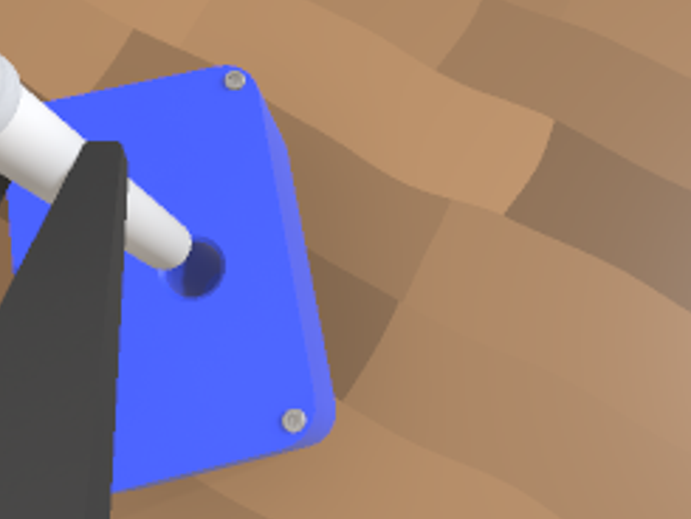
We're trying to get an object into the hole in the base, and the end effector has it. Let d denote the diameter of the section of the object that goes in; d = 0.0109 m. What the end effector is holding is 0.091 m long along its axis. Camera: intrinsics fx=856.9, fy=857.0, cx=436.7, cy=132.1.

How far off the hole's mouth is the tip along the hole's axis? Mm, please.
25.8 mm

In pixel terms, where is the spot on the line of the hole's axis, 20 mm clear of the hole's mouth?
[169, 251]

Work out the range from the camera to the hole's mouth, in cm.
22.1 cm

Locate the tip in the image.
[167, 246]

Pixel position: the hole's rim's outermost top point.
[194, 240]

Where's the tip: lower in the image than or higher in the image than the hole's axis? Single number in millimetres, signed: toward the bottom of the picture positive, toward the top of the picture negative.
-0.1

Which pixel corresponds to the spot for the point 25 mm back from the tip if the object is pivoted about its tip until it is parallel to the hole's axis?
[129, 218]

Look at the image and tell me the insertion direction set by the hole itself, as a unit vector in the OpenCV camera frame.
[-0.01, 0.33, 0.94]

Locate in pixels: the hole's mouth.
[192, 268]

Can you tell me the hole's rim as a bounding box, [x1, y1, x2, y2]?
[163, 240, 220, 296]

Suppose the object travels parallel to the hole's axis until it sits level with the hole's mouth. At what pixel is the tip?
[196, 268]

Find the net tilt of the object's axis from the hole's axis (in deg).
0
